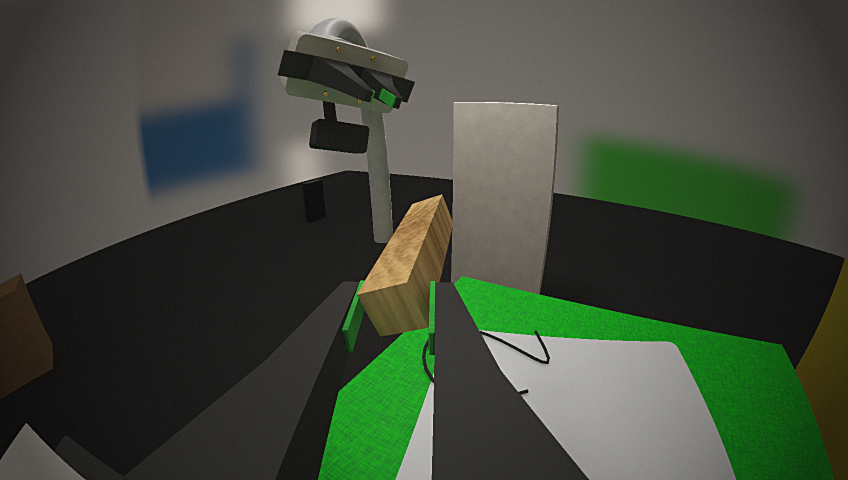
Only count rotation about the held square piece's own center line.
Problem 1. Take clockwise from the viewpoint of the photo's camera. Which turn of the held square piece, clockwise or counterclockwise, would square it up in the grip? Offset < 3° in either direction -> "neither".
Clockwise
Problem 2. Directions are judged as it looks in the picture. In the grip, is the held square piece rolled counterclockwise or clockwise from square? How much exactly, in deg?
Counterclockwise, 20.5°
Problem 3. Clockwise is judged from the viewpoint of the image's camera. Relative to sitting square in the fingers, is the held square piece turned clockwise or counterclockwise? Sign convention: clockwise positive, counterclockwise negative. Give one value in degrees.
-20.5
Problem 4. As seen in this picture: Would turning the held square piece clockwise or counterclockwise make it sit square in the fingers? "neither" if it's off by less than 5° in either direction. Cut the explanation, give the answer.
Clockwise
